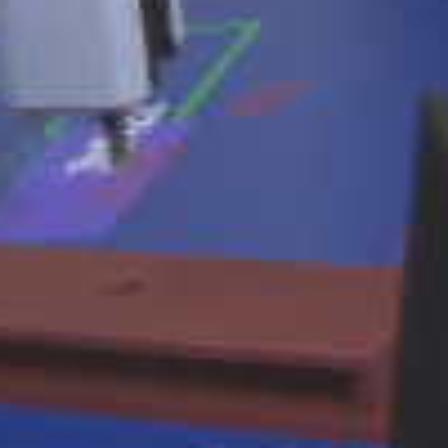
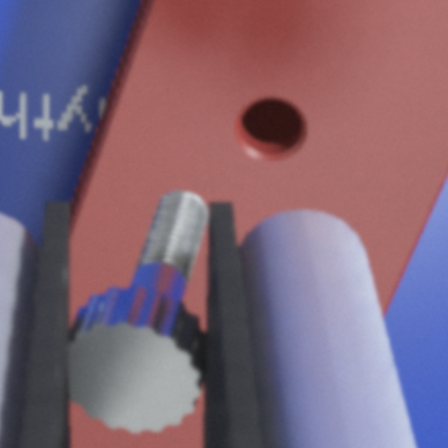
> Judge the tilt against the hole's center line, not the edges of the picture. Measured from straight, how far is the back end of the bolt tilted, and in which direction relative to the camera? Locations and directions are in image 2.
6°, away from the camera
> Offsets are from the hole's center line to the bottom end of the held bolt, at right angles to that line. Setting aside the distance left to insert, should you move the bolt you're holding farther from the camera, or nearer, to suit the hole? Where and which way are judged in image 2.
Farther
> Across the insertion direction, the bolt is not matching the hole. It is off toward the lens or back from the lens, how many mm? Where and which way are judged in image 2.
Toward the lens, 1 mm.
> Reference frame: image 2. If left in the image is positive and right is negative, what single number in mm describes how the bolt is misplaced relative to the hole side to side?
+6 mm
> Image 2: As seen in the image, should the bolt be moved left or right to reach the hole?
Right
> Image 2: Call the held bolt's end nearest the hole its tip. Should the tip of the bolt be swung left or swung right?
It should be swung left.
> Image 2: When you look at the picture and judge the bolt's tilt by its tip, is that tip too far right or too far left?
The tip is too far right.
